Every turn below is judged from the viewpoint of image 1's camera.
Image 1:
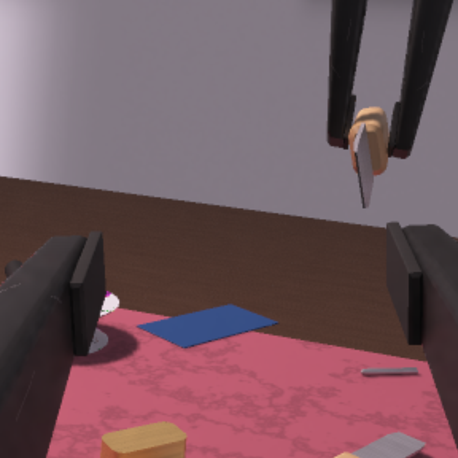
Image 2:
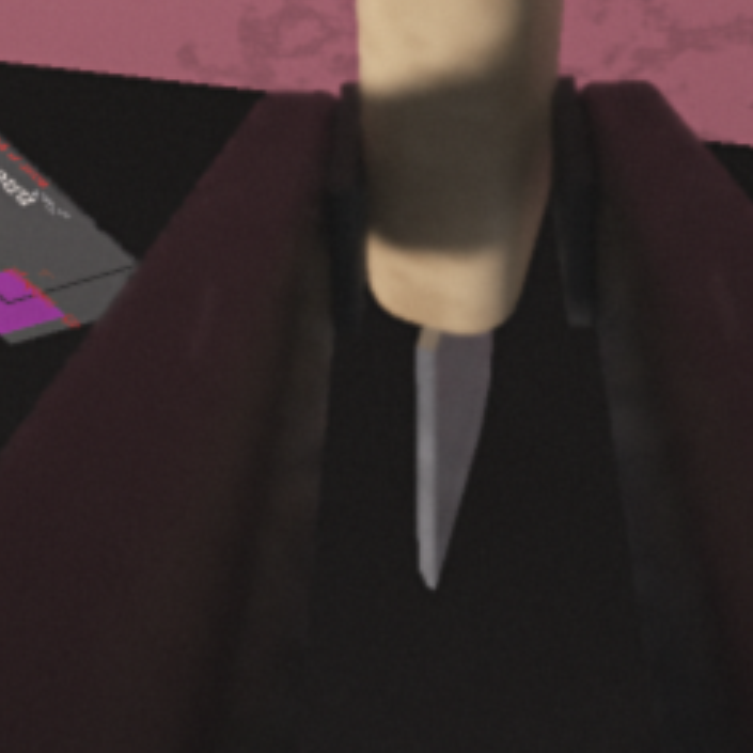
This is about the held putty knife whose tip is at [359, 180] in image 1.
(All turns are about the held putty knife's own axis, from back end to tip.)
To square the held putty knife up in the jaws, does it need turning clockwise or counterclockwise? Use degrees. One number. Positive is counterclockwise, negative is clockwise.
-18
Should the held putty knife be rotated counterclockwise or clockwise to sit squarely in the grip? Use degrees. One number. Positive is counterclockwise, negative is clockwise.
-18
